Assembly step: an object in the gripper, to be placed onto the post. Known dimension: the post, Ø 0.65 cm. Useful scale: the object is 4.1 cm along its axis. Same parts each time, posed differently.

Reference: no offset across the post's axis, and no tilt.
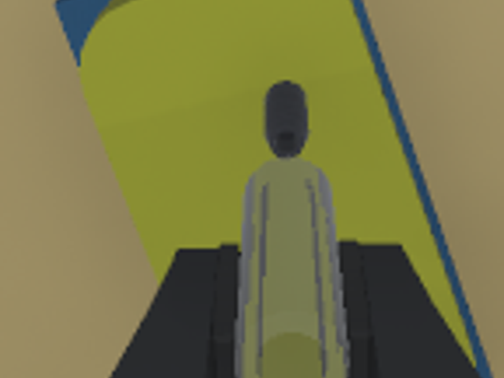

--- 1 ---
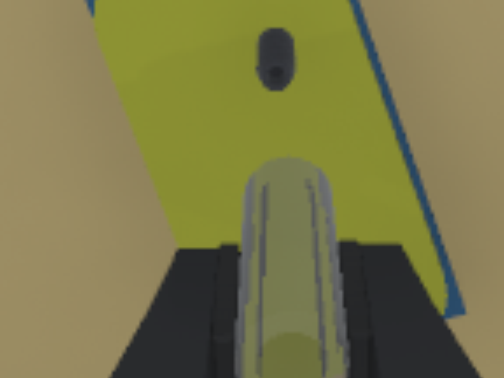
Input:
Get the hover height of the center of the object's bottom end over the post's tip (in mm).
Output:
48.3

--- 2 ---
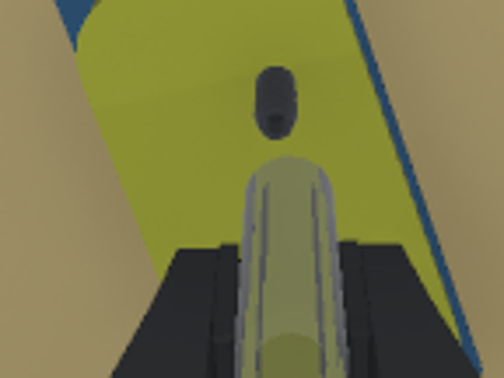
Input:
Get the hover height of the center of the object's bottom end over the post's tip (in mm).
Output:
26.7

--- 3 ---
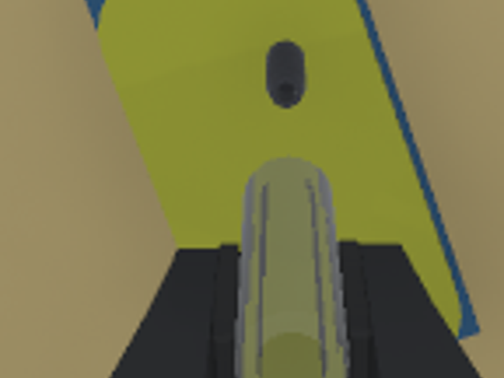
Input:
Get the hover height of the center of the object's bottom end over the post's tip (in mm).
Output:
41.4

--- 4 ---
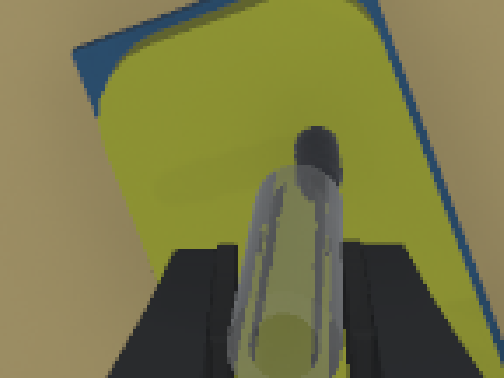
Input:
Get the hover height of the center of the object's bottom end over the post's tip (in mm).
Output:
7.5

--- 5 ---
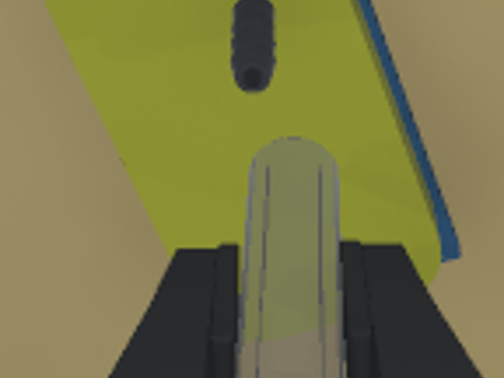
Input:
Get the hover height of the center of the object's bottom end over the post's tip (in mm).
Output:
20.8

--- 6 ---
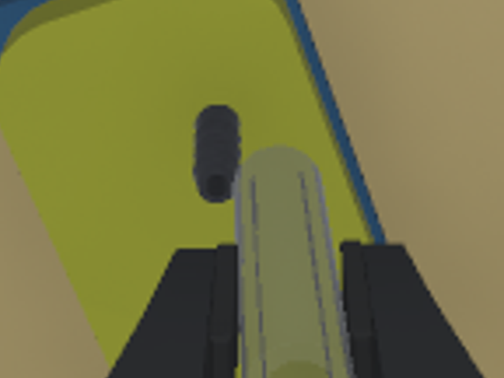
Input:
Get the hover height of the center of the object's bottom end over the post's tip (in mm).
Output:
4.5

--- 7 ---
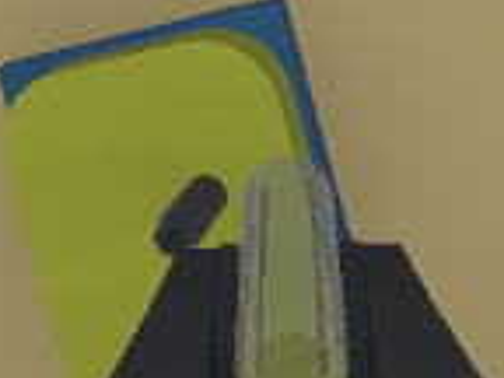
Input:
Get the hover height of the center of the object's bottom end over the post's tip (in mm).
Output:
3.6
